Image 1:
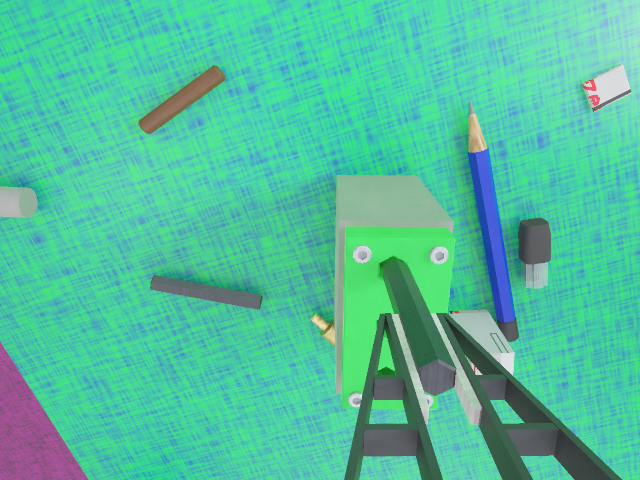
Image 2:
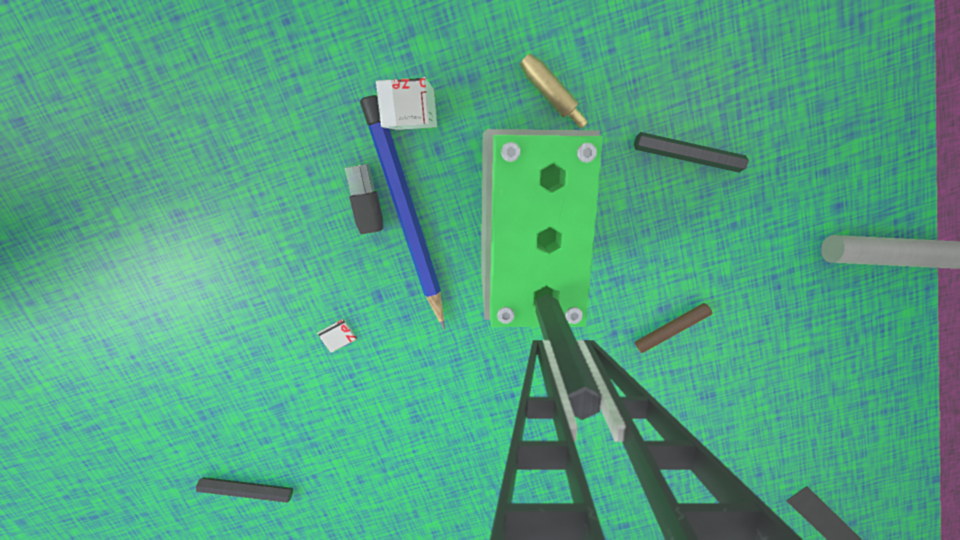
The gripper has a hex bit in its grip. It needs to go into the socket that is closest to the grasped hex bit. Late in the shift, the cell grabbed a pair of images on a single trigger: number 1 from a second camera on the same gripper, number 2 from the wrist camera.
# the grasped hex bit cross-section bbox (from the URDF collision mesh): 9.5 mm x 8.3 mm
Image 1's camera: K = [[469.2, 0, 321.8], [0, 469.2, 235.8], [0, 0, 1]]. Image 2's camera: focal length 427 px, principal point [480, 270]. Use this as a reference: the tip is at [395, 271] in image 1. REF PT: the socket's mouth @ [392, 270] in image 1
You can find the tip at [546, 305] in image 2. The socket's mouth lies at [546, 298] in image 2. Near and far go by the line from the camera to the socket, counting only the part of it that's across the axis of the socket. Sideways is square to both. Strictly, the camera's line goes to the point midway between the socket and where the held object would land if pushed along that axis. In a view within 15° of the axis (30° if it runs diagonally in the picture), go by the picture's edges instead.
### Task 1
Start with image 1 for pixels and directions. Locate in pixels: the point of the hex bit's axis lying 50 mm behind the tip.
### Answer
[425, 350]

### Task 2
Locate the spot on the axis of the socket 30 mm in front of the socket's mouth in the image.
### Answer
[405, 312]

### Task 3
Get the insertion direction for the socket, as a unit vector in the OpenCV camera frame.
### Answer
[0.02, -0.34, 0.94]

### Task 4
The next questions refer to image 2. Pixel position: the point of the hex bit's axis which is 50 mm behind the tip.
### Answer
[574, 378]

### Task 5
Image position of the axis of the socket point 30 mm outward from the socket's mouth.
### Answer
[561, 332]

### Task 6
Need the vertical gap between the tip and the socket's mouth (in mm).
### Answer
3.3 mm

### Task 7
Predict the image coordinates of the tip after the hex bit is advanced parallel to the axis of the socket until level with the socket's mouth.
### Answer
[544, 301]

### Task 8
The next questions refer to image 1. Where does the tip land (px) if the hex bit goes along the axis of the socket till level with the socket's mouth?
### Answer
[393, 267]

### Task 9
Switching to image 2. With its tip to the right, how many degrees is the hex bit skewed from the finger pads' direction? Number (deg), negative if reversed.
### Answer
0

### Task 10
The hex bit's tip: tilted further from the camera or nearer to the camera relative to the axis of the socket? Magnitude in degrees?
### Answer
Nearer, 1°

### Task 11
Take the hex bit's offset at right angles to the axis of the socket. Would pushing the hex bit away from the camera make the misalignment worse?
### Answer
Yes

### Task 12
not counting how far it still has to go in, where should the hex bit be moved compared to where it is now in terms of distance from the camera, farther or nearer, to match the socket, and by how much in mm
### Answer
nearer, 0.9 mm

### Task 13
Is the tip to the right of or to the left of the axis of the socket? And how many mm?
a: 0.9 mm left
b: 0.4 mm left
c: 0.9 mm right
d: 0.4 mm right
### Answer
a

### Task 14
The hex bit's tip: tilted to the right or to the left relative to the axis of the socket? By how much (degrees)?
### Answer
Right, 1°

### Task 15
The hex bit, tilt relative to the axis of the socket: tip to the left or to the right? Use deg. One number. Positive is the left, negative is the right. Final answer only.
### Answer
-1

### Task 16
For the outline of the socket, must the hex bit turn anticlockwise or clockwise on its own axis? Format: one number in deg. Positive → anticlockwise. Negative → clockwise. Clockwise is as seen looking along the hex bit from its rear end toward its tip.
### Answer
-1

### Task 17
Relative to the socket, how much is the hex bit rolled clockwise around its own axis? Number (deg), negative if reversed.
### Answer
-1

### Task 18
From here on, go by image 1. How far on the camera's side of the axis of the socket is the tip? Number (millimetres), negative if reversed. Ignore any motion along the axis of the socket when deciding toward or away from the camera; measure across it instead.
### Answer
1.0

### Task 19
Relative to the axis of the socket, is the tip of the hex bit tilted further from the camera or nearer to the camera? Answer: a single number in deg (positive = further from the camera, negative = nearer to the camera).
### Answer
1
